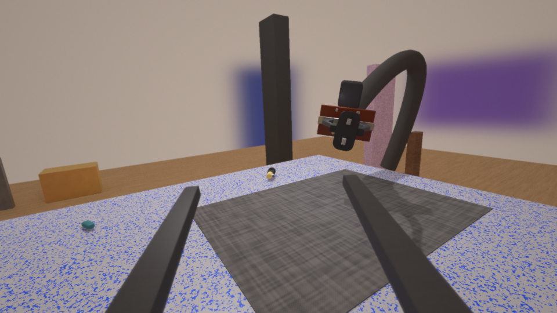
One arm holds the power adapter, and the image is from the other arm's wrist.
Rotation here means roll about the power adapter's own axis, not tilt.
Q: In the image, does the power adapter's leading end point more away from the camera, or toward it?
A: Toward
